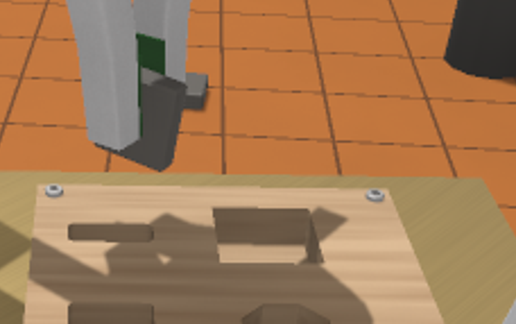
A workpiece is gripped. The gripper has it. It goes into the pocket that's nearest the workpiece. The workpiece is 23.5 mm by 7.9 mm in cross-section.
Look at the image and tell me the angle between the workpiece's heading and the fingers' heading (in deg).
10°

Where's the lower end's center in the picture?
(132, 155)

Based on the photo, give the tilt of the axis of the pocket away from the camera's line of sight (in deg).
58°

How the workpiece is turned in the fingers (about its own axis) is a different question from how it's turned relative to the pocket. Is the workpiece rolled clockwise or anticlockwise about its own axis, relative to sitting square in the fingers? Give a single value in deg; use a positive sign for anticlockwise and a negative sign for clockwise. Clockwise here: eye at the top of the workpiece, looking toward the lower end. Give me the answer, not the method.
10

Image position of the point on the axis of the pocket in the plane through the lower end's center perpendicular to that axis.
(111, 162)

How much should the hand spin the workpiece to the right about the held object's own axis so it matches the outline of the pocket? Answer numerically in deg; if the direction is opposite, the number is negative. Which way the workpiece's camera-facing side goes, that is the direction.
29

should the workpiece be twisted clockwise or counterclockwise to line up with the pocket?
counterclockwise

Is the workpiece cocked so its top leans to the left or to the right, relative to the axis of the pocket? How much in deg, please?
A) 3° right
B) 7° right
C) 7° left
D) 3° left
B

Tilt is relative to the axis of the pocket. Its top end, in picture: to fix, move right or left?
left

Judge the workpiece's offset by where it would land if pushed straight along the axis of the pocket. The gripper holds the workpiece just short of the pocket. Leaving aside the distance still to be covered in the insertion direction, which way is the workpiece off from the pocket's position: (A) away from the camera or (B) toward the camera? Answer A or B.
A

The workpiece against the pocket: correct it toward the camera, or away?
toward the camera

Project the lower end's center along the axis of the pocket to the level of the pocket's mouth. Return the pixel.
(130, 225)

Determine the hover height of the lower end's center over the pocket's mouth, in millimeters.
23.7 mm

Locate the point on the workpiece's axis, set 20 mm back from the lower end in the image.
(143, 90)

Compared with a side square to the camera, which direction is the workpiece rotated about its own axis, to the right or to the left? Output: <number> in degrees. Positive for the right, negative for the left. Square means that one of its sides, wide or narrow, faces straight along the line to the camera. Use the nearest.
-24
